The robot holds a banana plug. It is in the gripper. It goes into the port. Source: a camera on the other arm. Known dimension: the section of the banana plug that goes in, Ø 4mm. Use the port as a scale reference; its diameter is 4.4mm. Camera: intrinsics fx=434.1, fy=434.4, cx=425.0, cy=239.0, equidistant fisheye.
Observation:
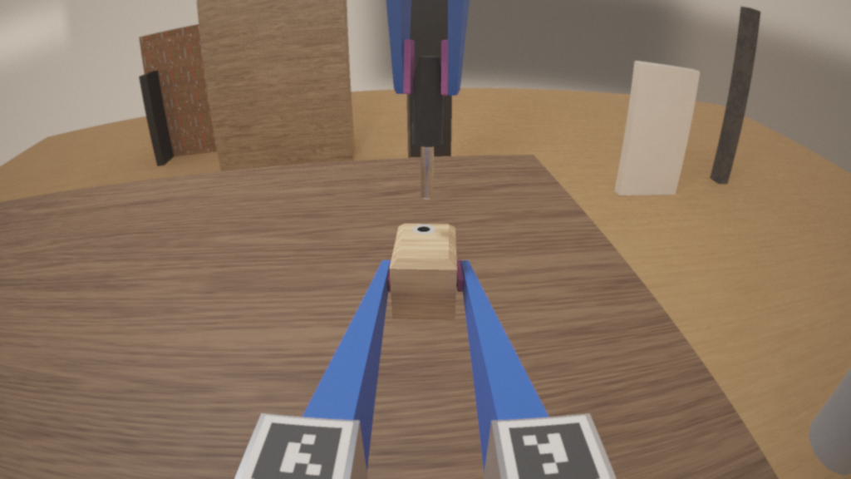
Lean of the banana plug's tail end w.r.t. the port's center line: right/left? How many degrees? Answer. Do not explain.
Right, 1°
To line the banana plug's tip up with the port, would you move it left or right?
Left
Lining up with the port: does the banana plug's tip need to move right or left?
Left
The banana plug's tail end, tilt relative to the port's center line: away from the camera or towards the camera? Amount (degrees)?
0°
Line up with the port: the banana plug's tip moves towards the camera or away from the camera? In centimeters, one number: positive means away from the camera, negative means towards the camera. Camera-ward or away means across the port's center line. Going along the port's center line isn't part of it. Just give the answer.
+0.06
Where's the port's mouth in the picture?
[423, 229]
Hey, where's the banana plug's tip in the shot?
[426, 197]
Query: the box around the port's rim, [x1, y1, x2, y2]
[417, 226, 430, 232]
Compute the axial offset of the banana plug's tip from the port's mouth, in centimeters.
1.17 cm
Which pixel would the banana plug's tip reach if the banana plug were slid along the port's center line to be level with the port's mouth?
[426, 230]
